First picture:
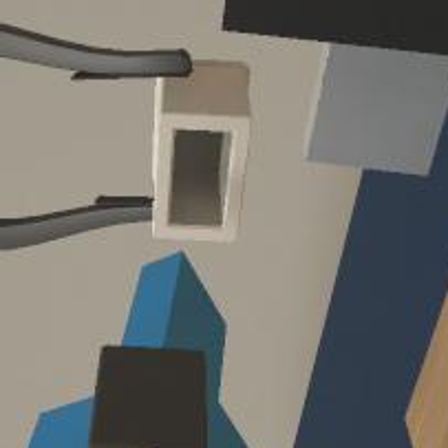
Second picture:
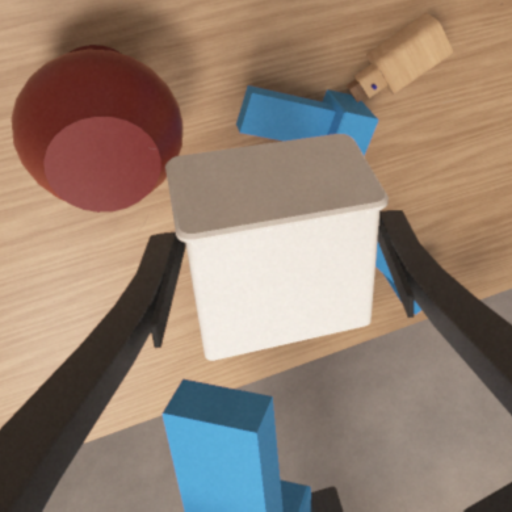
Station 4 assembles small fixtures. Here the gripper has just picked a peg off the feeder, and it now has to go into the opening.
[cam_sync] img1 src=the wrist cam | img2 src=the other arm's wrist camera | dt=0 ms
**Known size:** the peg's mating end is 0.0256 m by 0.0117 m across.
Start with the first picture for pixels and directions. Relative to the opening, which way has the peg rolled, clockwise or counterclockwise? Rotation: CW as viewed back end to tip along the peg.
Counterclockwise

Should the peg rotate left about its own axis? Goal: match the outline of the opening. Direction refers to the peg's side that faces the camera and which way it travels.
No

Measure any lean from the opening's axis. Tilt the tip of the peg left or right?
Left

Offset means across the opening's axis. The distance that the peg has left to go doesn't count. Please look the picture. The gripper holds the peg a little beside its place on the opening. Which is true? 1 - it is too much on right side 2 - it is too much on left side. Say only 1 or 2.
2

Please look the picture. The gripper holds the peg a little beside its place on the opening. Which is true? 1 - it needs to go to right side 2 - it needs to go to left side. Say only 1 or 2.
1

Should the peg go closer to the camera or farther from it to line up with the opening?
Closer

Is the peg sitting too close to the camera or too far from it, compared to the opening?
Too far
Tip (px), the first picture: [185, 296]
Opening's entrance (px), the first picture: [199, 181]
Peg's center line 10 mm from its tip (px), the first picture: [181, 319]
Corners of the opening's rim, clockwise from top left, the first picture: [175, 130], [233, 133], [222, 228], [169, 225]
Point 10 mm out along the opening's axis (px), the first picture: [200, 199]
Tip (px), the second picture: [218, 404]
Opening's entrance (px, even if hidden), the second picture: [280, 304]
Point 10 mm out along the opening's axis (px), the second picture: [281, 331]
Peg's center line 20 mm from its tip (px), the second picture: [225, 453]
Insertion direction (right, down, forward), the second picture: [0.04, -0.79, -0.61]
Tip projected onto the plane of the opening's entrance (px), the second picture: [206, 328]
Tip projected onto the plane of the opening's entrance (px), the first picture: [185, 236]

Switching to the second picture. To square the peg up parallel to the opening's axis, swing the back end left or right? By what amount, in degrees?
1° left
